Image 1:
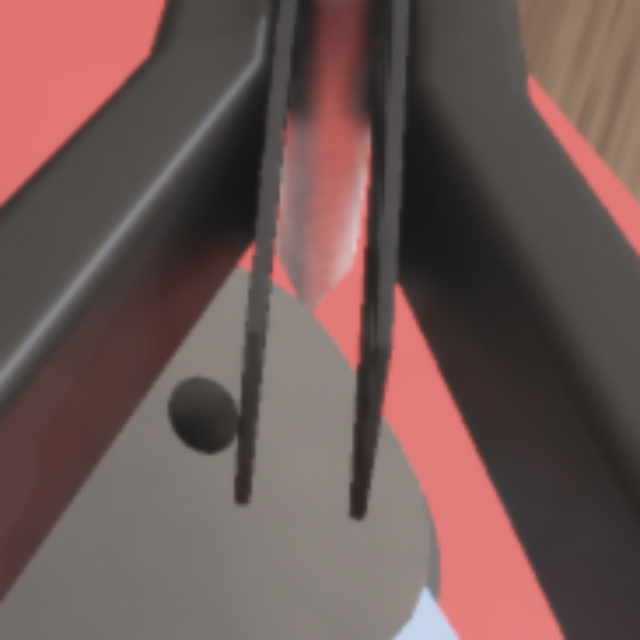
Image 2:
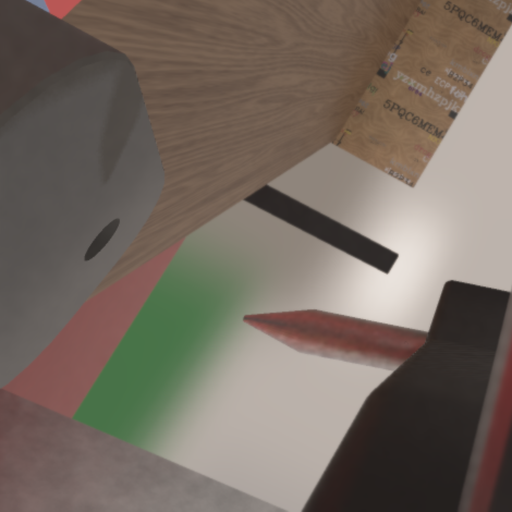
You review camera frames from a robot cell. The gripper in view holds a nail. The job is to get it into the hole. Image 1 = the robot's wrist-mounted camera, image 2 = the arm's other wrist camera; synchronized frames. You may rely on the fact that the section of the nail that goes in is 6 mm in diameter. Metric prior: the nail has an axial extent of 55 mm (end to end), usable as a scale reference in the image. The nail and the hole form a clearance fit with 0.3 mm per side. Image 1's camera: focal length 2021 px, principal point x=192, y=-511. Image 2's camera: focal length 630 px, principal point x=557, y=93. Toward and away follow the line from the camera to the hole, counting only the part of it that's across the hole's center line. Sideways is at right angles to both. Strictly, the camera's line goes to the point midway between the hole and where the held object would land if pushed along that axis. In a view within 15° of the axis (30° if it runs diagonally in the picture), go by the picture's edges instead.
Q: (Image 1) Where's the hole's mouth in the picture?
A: x=203, y=414
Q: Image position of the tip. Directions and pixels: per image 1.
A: x=309, y=308
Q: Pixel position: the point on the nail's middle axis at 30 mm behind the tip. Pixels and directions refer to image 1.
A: x=332, y=84
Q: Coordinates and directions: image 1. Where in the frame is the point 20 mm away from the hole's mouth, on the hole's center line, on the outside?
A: x=295, y=303
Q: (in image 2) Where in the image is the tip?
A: x=244, y=318
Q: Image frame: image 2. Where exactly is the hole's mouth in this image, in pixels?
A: x=102, y=239
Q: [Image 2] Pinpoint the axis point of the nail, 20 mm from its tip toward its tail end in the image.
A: x=382, y=345
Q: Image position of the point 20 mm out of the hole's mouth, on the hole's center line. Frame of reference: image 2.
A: x=237, y=304
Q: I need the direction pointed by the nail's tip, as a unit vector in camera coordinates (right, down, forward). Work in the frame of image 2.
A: [-0.97, -0.22, -0.06]
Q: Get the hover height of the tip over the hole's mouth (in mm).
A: 22 mm
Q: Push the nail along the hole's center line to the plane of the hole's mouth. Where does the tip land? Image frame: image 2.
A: x=95, y=246
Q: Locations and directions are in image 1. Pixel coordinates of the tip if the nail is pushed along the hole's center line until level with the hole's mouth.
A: x=207, y=430
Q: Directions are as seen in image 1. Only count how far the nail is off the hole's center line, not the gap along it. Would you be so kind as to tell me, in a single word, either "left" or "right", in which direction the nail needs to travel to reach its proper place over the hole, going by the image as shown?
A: left
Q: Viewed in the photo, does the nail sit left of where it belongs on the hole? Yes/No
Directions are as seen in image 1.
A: No
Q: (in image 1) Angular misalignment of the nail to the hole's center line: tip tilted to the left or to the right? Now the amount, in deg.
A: right, 16°
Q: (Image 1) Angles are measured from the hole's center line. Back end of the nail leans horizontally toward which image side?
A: Left
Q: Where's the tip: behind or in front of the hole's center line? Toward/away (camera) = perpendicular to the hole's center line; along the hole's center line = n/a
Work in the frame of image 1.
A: in front
